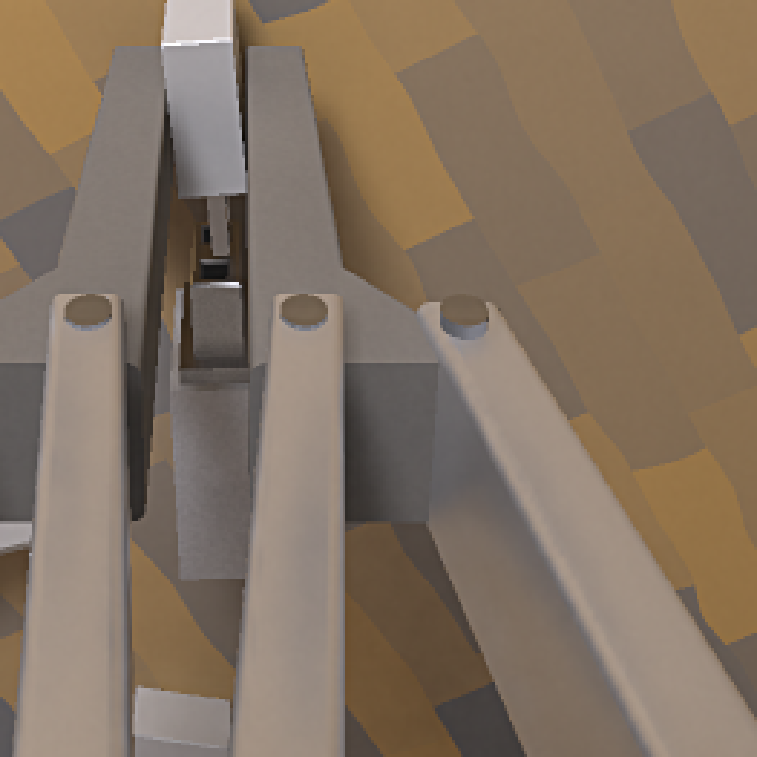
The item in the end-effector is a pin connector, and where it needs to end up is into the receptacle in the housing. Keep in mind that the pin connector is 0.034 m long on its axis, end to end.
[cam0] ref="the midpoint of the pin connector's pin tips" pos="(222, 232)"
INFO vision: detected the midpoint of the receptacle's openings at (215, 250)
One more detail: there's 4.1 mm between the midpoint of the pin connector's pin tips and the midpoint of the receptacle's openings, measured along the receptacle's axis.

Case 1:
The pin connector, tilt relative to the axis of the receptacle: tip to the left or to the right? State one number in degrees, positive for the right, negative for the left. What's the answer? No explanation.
3
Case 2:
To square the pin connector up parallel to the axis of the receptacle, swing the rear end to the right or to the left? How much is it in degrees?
right, 3°
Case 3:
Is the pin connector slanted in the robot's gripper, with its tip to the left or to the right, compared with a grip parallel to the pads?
right
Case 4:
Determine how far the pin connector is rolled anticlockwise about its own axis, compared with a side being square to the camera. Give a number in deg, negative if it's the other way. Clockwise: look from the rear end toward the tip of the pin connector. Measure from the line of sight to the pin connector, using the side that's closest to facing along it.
-4
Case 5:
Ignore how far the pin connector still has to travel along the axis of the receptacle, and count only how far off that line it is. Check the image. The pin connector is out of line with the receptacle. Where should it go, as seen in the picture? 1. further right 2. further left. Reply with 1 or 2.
2
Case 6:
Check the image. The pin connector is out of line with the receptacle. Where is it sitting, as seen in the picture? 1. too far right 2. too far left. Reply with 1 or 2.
1
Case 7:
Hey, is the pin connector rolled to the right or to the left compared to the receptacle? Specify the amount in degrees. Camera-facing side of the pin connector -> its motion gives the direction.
0°
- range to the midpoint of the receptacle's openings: 19.5 cm
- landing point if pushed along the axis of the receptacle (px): (223, 257)
